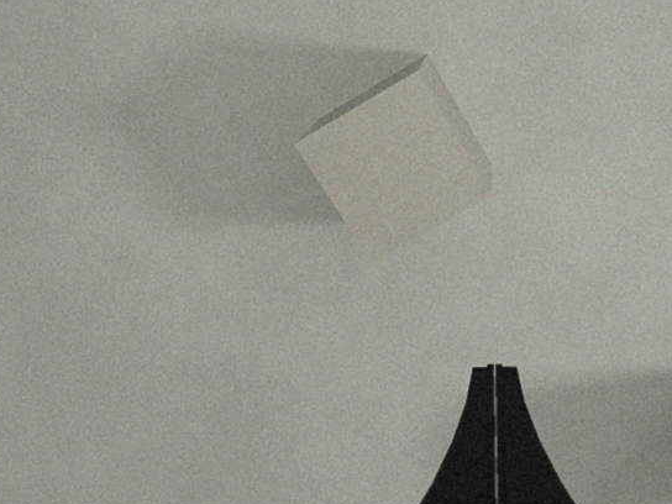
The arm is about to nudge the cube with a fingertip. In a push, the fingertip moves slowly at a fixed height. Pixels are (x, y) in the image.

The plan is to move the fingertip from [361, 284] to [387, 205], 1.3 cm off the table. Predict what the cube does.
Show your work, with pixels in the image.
In the image, it goes mostly up.
The center of mass is at [400, 154]. Projected to the push's height, it's at [403, 148].
The push's line passes through the center of mass.
Pushing up, through the center of mass, slides it with almost no turn.
Answer: It slides along with almost no turn.
